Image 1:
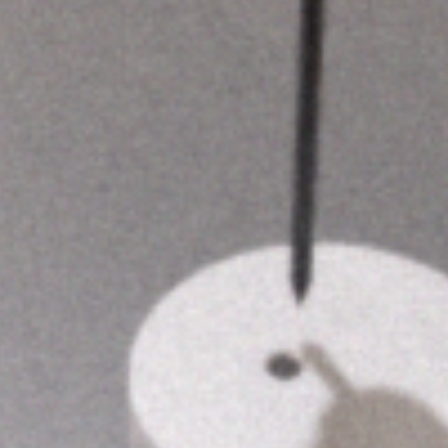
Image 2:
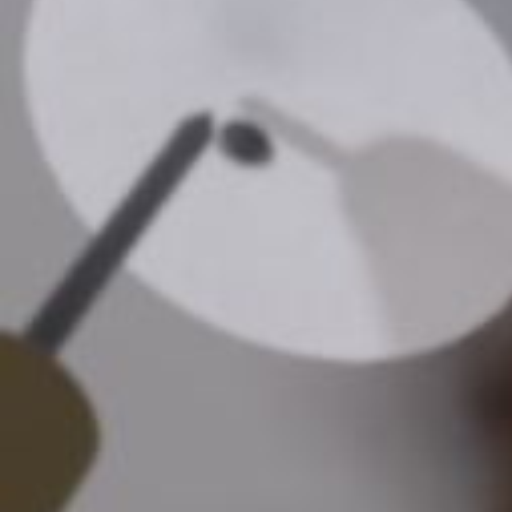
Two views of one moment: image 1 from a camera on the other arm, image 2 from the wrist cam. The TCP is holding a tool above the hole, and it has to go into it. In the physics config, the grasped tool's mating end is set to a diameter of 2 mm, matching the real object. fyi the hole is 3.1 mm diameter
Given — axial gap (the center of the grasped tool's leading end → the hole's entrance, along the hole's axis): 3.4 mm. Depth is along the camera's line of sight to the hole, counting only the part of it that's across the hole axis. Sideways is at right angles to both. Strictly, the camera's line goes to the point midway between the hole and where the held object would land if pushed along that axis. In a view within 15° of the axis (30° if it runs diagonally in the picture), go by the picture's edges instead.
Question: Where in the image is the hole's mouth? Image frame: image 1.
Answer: [284, 364]

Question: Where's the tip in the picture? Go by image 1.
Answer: [299, 307]

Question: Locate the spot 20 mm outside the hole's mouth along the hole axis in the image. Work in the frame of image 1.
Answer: [288, 190]

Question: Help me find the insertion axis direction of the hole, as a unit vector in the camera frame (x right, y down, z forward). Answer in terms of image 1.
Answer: [0.05, 0.70, 0.72]

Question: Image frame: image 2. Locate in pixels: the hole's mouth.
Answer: [245, 146]

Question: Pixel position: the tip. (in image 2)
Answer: [210, 112]

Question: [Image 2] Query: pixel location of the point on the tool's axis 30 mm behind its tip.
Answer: [49, 329]

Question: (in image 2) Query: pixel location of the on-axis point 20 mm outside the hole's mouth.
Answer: [157, 292]

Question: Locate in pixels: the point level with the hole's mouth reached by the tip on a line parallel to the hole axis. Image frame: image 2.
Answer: [224, 90]

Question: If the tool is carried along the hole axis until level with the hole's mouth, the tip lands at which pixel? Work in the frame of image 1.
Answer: [298, 335]

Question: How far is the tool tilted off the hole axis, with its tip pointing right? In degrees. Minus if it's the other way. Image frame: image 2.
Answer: 1

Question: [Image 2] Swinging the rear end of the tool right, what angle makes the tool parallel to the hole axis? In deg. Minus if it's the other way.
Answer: 1

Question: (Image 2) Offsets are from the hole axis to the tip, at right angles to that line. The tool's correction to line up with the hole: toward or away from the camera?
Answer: Away

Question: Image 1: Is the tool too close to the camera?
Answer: No.

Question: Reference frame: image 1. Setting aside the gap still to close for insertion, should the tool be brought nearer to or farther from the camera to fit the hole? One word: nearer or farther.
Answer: nearer
